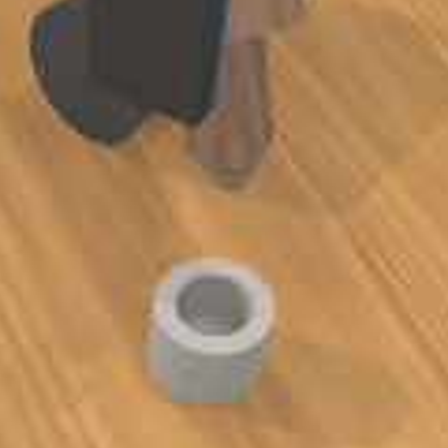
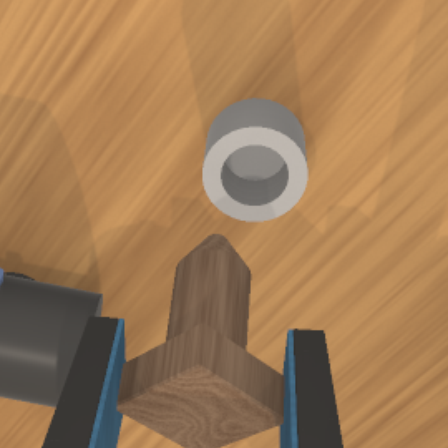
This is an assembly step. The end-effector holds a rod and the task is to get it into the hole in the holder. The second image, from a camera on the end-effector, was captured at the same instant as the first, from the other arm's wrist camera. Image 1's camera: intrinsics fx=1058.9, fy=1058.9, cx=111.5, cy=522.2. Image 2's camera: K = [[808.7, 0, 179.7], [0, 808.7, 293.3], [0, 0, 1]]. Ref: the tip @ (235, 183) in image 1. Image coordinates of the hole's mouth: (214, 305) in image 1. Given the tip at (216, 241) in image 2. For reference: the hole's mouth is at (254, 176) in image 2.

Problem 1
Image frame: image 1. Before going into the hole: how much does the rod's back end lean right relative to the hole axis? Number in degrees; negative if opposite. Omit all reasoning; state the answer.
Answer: -15
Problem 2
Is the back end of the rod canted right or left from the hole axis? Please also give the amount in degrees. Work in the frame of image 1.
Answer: 15° left
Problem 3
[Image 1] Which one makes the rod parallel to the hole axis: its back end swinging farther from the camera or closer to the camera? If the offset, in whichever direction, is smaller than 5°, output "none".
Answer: Closer
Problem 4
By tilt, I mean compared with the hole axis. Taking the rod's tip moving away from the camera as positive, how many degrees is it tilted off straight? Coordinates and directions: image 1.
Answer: -7°
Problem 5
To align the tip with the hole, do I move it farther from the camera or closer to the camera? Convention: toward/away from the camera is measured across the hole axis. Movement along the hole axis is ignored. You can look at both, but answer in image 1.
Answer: Closer
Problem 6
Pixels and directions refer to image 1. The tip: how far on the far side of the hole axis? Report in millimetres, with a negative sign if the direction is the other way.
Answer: +9.6
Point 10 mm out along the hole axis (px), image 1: (219, 277)
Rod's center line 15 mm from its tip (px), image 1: (227, 122)
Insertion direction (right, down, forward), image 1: [-0.04, 0.46, 0.89]
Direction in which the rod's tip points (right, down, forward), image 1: [0.20, 0.59, 0.78]
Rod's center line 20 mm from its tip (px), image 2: (210, 304)
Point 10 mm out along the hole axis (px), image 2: (254, 193)
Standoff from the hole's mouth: 29.4 mm
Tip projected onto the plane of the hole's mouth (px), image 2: (221, 186)
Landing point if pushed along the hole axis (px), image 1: (218, 274)
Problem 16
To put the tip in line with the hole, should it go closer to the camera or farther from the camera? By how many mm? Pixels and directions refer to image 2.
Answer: 3.7 mm closer
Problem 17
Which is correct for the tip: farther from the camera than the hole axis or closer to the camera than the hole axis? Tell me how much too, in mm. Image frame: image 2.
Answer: 3.7 mm farther
